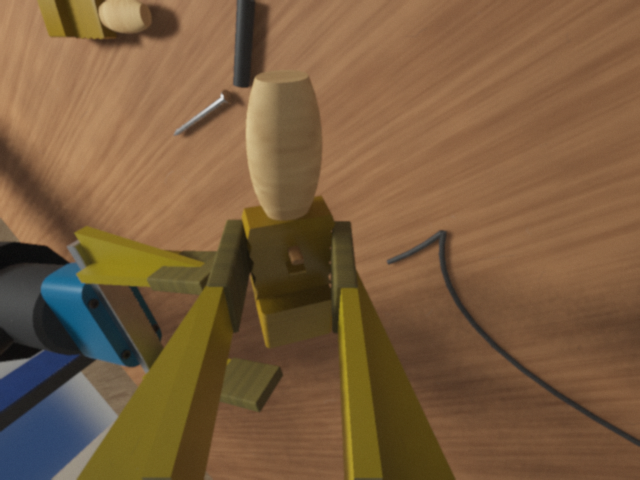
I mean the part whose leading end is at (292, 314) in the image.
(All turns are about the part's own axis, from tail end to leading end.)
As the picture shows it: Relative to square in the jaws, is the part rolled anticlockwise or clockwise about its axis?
Anticlockwise

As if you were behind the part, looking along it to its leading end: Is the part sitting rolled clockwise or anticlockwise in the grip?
Anticlockwise

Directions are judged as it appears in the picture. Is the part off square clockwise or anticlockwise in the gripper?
Anticlockwise

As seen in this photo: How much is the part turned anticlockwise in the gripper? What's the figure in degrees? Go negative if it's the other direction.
17.4
